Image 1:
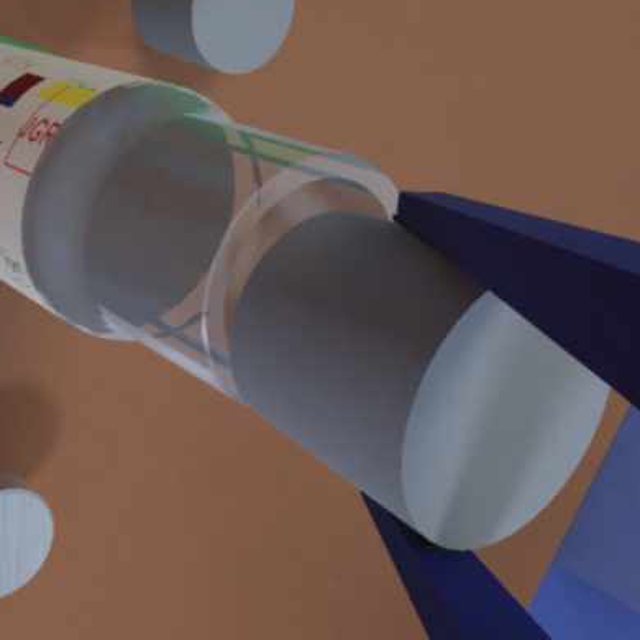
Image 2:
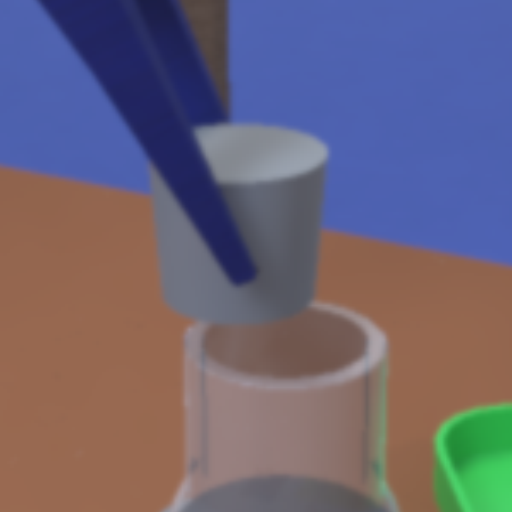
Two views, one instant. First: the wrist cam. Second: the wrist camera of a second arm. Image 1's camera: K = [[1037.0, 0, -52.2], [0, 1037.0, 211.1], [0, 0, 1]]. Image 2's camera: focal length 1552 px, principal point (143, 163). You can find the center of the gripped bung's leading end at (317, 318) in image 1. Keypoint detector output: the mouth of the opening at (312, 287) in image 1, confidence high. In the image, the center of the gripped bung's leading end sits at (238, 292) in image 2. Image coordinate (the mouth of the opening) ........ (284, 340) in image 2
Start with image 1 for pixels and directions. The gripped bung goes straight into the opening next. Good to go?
Not yet. Move the gripped bung 4 mm up in the image and 8 mm away from the camera. Then slide it straight in.
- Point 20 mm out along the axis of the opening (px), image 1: (427, 336)
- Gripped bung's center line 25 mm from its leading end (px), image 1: (481, 395)
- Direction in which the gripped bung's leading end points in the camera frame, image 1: [-0.44, -0.26, 0.86]
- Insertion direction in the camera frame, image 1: [-0.44, -0.26, 0.86]
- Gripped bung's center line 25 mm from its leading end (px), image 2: (237, 172)
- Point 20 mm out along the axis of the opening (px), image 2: (285, 245)
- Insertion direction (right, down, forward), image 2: [0.03, 0.94, 0.33]
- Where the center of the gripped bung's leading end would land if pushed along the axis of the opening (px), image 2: (238, 338)
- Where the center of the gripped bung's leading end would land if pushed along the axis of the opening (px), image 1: (265, 294)
